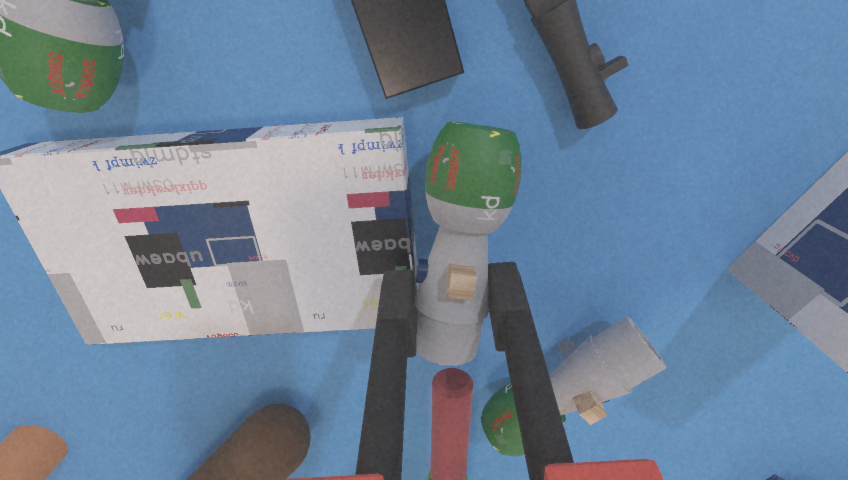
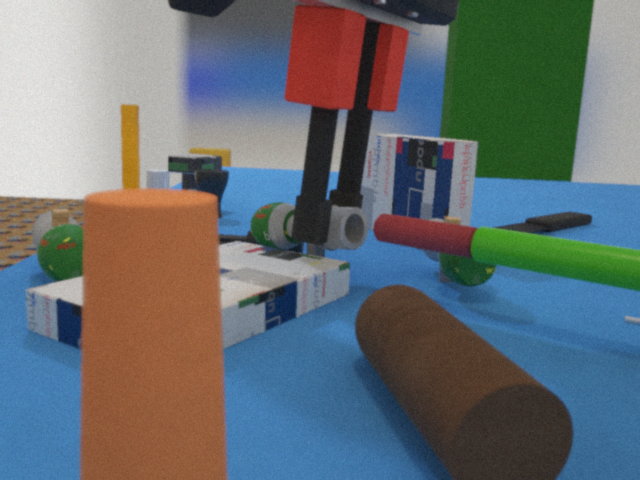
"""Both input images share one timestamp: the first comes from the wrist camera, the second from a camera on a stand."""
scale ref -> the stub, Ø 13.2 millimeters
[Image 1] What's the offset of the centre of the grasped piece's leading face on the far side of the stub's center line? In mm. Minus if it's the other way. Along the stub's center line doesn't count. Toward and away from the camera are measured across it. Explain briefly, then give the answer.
Image 1: leading end at [444, 346], stub at [452, 378]
Image 2: leading end at [354, 228], stub at [378, 226]
Let g be the gap along the axis, d the offset away from image 1's camera, and s the offset to the right in image 1
s ≈ -3.1 mm
In image 1 it looks 9.5 mm out along the axis: 0.71 g + 0.7 d + 0.01 s = 9.5
In image 2 it looks 11.1 mm out along the axis: 0.86 g - 0.14 d - 0.49 s = 11.1
Solving: g = 11.5 mm, d = 2.0 mm
Answer: 2.0
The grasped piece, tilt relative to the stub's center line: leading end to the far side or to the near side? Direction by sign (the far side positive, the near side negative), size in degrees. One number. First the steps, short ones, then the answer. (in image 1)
If it were straight, the grasped piece would be seen about 49° from end-on
It's seen about 58° from end-on
Its rear end leans 58 - 49 = 9° to the far side, so its leading end points to the near side
Answer: -9
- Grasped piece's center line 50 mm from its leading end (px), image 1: [470, 189]
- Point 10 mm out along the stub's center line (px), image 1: [454, 354]
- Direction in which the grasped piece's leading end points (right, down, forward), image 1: [-0.13, 0.93, 0.33]
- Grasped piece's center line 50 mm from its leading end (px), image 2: [283, 226]
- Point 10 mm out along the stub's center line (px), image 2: [360, 223]
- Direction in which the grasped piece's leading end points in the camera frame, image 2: [0.72, 0.04, -0.70]
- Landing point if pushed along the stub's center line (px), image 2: [375, 232]
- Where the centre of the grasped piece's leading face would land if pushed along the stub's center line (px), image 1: [443, 373]
